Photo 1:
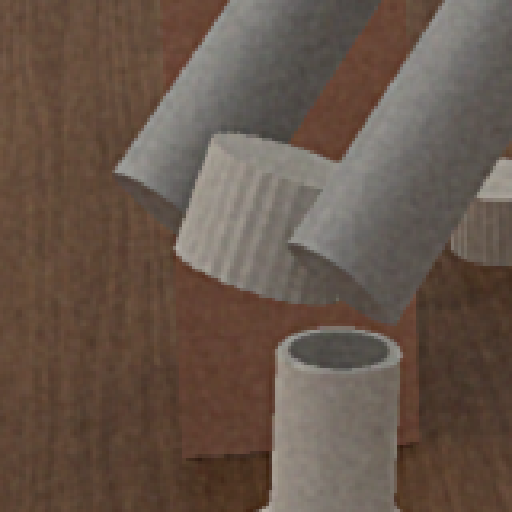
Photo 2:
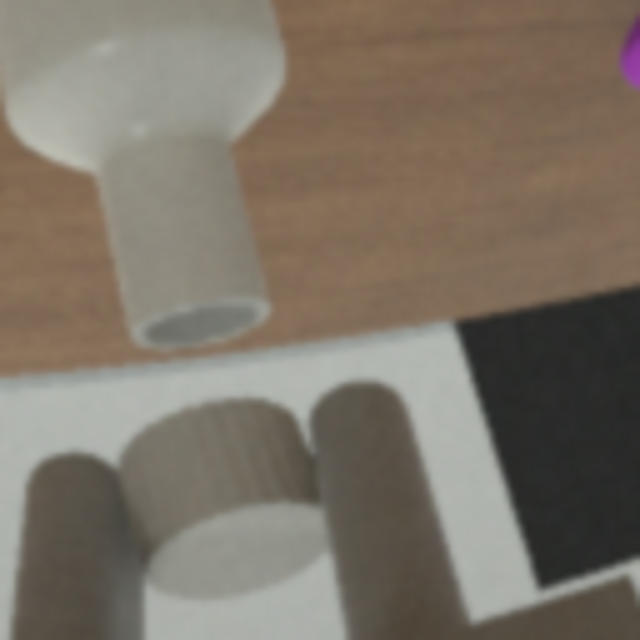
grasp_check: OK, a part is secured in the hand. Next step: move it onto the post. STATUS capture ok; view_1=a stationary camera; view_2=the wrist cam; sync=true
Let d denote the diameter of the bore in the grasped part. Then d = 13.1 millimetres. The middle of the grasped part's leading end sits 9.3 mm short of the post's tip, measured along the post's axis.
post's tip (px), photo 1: [339, 349]
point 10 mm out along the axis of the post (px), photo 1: [343, 255]
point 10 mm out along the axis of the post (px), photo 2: [227, 429]
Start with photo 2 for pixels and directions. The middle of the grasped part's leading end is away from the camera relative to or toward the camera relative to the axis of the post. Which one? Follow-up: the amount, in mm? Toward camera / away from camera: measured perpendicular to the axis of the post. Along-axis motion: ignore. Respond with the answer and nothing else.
away, 9.1 mm
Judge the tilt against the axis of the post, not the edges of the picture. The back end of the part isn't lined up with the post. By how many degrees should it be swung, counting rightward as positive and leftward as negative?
-4.0°
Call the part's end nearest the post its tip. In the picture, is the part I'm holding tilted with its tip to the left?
Yes
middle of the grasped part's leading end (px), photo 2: [208, 450]
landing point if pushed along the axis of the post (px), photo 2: [186, 358]
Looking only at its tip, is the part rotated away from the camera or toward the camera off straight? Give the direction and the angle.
Away from the camera, 17.2°
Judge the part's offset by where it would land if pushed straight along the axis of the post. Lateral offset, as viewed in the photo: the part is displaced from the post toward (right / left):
Left
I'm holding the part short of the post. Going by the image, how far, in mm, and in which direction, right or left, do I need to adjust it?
2.0 mm, right
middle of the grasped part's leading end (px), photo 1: [256, 273]
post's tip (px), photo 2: [201, 325]
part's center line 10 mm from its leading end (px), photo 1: [289, 177]
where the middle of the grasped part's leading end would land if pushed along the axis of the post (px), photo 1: [253, 362]
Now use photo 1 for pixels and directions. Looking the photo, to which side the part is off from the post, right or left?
Left
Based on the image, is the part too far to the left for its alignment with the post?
Yes
